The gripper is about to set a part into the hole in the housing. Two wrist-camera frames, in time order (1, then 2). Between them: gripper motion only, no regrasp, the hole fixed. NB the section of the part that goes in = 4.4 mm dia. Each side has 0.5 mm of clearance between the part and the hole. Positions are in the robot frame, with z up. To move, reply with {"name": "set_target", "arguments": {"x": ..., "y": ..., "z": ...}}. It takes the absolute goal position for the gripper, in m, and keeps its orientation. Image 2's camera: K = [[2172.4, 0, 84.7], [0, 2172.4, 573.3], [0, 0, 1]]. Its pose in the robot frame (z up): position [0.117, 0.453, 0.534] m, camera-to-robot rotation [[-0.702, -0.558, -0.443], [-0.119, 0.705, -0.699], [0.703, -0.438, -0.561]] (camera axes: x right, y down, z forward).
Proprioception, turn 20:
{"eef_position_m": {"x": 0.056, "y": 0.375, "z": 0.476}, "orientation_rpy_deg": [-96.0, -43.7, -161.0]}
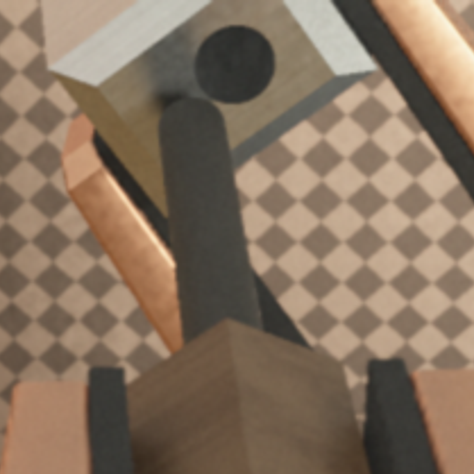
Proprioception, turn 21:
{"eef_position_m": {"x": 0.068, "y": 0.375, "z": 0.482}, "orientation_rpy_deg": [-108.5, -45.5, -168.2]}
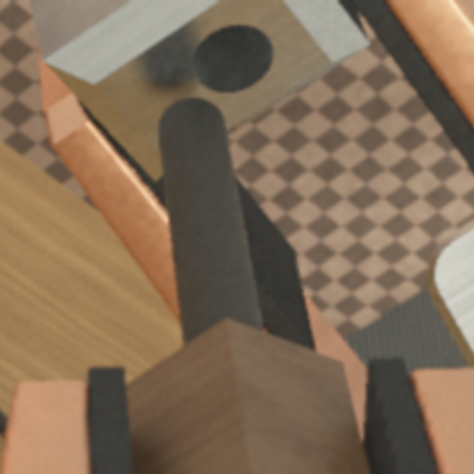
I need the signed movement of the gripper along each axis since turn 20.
{"x": 0.012, "y": 0.000, "z": 0.006}
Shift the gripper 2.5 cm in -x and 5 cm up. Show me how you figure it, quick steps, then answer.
Now at {"x": 0.068, "y": 0.375, "z": 0.482}
Move by {"x": -0.025, "y": 0.000, "z": 0.050}
x: 0.068 - 0.025 = 0.043
y: 0.375 + 0.000 = 0.375
z: 0.482 + 0.050 = 0.532
Final answer: {"name": "set_target", "arguments": {"x": 0.043, "y": 0.375, "z": 0.532}}
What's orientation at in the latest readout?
[-108.5, -45.5, -168.2]
